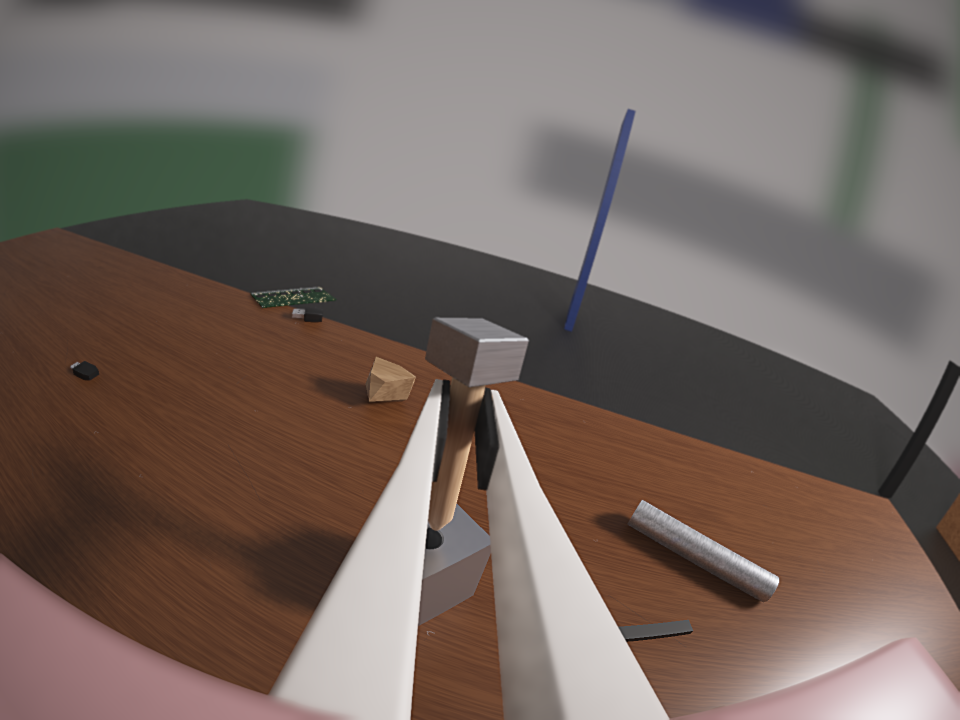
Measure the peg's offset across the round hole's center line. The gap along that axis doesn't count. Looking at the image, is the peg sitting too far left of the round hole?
No
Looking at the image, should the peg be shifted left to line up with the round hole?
Yes
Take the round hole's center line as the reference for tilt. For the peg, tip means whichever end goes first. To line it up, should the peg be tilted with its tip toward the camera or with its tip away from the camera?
Tilt it 7° with its tip away from the camera.
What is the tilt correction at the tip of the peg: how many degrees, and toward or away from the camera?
7° away from the camera
